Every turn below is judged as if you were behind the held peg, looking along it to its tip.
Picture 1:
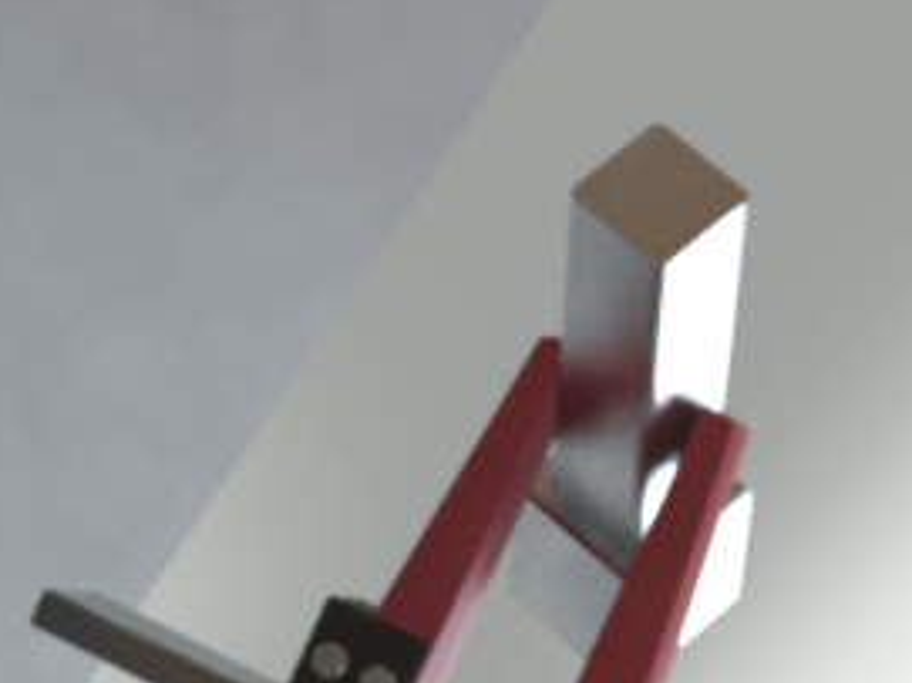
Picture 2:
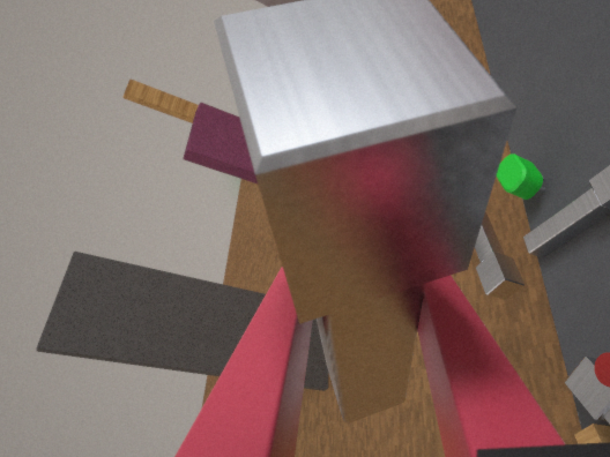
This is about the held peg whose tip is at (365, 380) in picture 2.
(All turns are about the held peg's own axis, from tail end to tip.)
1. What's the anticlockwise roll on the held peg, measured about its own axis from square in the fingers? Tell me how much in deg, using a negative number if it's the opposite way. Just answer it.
17
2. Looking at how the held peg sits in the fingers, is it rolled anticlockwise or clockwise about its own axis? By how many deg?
Anticlockwise, 17°
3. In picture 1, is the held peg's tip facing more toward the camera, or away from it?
Toward
